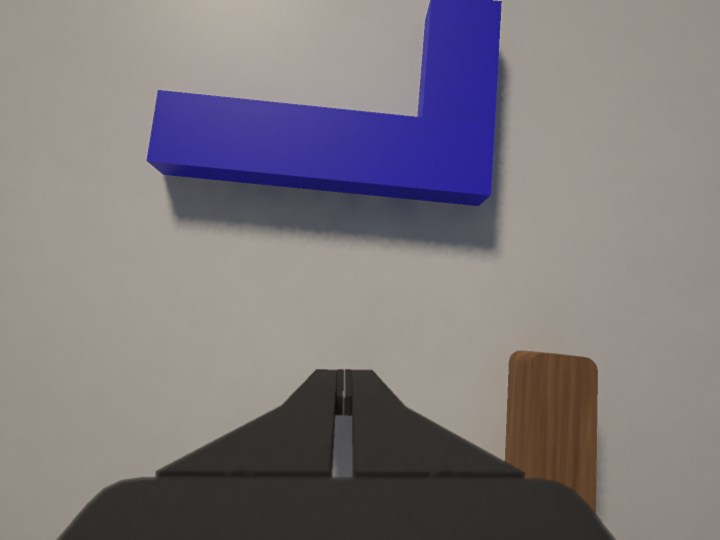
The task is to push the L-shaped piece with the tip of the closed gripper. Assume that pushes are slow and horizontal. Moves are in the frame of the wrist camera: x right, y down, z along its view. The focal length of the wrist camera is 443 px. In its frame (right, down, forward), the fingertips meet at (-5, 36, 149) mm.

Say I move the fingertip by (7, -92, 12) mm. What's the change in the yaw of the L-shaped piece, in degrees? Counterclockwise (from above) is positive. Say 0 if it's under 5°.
0
